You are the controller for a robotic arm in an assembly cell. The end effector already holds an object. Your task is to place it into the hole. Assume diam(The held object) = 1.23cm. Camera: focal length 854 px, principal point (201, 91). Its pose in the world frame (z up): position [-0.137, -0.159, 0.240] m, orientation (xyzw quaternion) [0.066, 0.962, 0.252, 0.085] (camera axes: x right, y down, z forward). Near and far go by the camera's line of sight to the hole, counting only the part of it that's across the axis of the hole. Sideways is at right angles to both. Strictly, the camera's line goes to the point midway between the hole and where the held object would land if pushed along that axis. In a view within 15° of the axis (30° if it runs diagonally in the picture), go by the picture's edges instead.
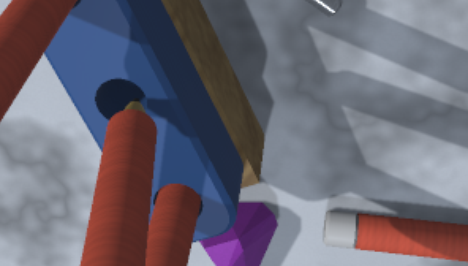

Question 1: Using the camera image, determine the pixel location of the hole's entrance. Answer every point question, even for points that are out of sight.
(121, 101)
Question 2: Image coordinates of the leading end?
(136, 99)
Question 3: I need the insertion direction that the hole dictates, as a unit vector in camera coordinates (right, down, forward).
[0.13, -0.50, 0.86]
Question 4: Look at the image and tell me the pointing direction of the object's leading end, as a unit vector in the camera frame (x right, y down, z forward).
[0.00, -0.46, 0.89]
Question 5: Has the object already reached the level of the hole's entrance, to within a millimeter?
Yes
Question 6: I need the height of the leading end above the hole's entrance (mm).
0.2 mm
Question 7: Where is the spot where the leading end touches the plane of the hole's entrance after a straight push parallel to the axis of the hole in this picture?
(136, 99)
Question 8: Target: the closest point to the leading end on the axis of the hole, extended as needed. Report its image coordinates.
(120, 102)
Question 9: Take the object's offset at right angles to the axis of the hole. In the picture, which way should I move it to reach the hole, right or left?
left
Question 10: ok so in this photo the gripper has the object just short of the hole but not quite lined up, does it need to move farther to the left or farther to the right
farther to the left
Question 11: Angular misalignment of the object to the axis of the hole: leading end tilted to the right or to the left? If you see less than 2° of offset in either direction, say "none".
Left
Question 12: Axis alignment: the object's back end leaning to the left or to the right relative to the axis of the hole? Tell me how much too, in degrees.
Right, 6°
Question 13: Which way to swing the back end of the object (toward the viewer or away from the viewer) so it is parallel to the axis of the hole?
Away
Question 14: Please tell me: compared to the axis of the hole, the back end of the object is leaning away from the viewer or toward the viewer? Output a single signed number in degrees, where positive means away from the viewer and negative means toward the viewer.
-5
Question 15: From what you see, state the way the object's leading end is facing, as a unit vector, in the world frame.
[0.14, 0.02, -0.99]
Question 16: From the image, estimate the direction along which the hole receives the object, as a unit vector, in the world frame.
[0.00, 0.00, -1.00]
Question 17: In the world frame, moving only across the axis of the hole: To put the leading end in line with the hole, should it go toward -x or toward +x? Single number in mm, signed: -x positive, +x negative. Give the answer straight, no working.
-4.3
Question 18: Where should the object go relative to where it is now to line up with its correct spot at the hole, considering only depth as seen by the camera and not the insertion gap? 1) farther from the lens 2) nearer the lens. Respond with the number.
1
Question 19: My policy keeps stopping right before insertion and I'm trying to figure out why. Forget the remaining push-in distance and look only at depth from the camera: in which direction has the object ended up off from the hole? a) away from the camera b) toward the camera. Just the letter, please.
b
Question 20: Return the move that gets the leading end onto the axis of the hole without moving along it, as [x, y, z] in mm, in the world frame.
[4.3, 0.3, 0.0]
